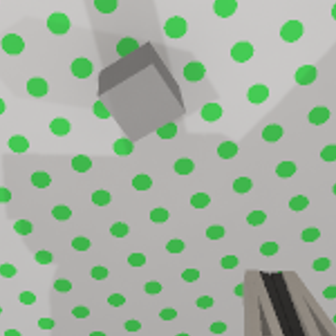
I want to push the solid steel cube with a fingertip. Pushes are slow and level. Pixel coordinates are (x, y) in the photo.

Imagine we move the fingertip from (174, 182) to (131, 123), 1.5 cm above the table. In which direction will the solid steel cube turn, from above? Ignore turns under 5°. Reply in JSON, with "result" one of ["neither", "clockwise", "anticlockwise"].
{"result": "clockwise"}
